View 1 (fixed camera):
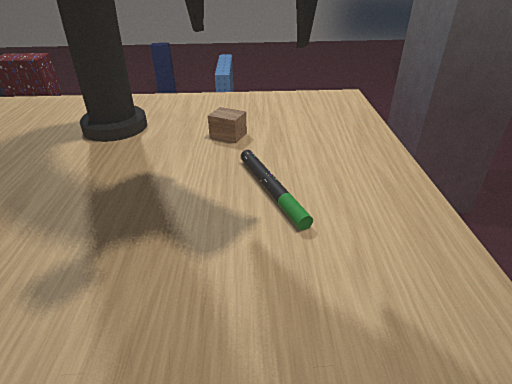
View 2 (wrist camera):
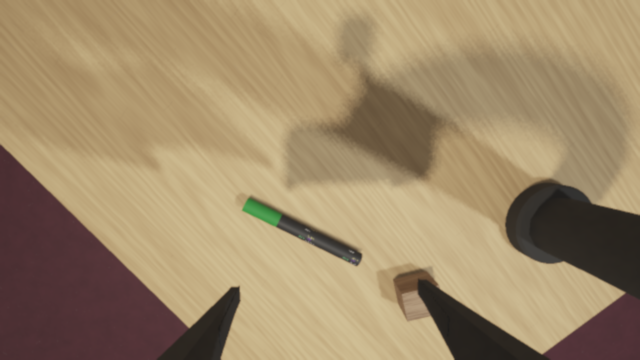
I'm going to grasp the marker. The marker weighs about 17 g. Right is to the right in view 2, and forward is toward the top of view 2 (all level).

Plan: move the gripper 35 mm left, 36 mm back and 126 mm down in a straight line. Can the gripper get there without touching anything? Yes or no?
Yes
